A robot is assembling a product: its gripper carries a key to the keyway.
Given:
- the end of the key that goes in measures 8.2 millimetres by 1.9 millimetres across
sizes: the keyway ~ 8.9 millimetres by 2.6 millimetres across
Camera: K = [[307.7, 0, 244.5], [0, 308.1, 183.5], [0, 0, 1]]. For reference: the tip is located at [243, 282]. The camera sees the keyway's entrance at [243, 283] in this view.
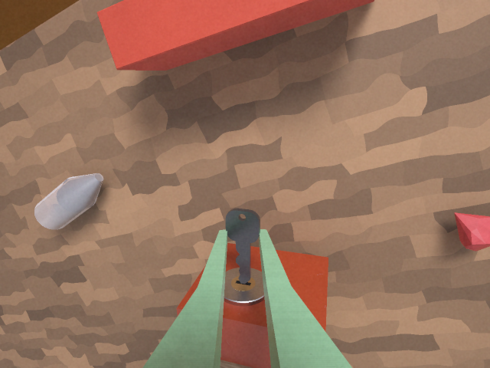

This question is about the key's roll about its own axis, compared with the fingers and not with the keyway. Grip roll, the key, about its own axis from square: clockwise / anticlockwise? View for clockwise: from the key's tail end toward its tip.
Clockwise
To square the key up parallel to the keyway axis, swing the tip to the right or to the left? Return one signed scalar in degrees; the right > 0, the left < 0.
0
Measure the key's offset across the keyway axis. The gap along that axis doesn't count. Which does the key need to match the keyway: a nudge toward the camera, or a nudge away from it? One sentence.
It needs a nudge away from the camera.
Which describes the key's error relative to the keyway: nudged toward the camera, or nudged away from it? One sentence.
It's nudged toward the camera.
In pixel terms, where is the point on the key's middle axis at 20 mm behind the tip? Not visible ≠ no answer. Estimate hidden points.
[243, 252]
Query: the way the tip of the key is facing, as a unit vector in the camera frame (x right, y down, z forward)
[0.00, 0.94, 0.34]
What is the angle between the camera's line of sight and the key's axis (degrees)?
52
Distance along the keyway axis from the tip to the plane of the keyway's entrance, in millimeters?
2.4 mm
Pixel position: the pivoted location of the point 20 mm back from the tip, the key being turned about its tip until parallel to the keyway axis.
[243, 252]
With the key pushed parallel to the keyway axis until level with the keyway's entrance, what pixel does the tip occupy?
[243, 286]
